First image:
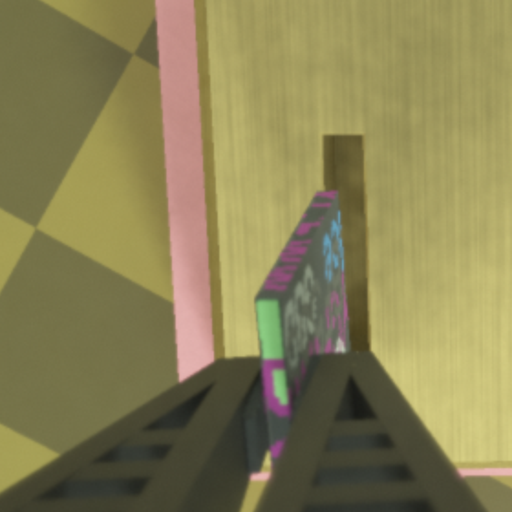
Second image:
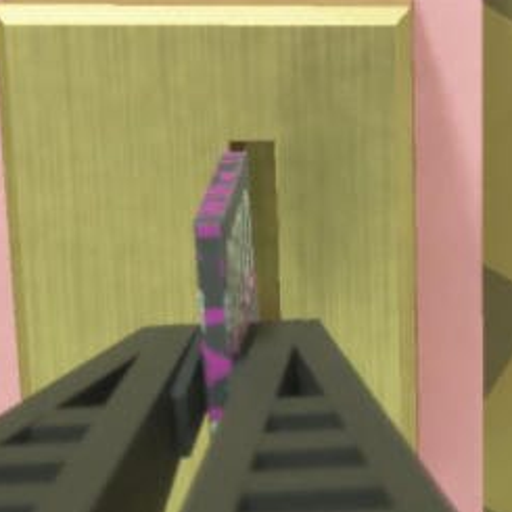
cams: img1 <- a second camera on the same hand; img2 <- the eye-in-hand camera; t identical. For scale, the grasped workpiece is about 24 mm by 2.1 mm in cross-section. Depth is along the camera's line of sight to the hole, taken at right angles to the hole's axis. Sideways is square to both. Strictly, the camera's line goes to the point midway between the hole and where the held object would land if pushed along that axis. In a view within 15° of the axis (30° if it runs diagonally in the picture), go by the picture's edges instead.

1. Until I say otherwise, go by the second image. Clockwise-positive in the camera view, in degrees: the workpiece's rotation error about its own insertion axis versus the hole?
-2°
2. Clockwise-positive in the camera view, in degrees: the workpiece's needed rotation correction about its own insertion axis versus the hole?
2°
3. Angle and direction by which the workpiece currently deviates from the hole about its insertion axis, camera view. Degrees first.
2° counterclockwise
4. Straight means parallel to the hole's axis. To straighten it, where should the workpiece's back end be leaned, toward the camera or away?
It should be leaned away from the camera.
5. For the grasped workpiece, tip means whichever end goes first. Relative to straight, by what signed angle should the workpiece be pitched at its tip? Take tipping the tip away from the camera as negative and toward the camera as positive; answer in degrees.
+5°
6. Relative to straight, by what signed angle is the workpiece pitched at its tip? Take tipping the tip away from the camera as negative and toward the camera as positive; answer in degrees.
-5°
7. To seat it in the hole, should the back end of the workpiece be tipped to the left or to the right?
left
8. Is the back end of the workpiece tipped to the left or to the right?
right
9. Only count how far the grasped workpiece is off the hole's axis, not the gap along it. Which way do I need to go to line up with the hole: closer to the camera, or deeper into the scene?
Deeper into the scene.
